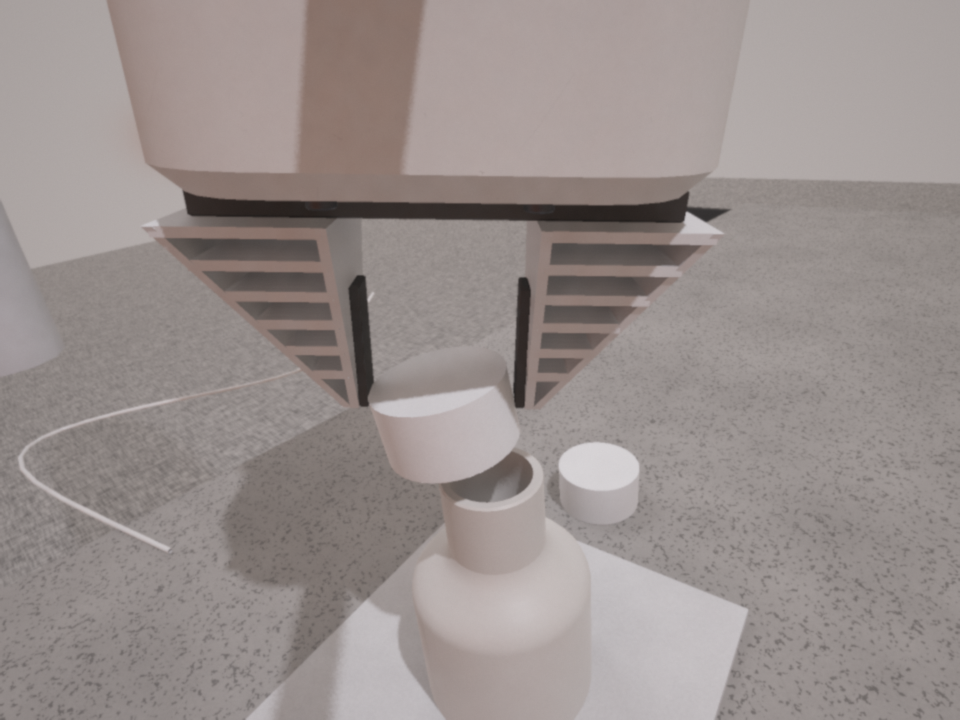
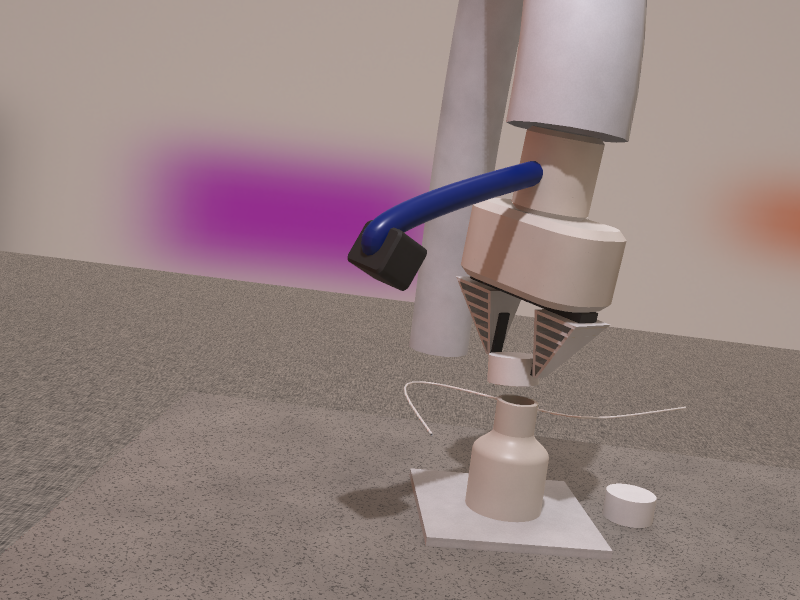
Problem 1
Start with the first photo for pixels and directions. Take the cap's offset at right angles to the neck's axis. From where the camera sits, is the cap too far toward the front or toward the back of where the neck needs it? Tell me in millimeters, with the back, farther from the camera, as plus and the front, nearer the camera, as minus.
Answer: +3 mm

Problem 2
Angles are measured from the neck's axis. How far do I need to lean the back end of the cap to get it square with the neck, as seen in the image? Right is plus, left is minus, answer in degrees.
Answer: 7°

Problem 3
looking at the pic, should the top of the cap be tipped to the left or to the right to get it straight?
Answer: right

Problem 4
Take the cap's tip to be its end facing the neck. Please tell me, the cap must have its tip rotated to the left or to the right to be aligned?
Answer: To the left.

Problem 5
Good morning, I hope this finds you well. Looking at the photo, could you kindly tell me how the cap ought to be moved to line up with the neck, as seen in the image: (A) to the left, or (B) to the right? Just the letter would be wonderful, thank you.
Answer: B

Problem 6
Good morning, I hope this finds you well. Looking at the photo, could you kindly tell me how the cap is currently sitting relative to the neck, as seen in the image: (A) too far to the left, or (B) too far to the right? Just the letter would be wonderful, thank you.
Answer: A
